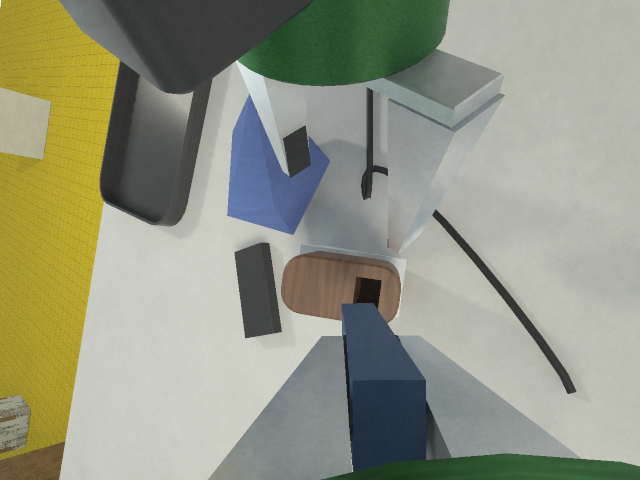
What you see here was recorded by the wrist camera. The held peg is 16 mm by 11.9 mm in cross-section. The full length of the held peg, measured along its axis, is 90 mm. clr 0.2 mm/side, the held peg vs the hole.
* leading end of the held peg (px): (357, 324)
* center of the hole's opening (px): (366, 295)
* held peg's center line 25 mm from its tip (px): (362, 339)
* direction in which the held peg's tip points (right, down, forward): [0.01, 0.00, 1.00]

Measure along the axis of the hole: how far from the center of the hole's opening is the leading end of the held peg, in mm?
Hard to tell when looking along the axis: about 42 to 63 mm. A side view would settle it.
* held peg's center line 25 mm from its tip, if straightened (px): (351, 340)
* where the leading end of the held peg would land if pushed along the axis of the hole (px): (365, 304)

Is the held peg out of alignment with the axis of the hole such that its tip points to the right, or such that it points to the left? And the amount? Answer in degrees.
8 deg left

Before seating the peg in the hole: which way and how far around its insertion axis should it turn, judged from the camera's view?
clockwise 8°

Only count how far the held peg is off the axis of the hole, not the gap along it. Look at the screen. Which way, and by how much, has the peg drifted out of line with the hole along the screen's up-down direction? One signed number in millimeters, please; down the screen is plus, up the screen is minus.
+5 mm

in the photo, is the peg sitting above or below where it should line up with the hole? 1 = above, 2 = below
2

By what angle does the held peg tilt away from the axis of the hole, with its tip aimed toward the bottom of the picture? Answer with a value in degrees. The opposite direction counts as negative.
1

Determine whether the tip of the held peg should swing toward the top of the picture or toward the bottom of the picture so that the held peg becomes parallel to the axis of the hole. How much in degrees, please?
1 deg up
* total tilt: 8 deg
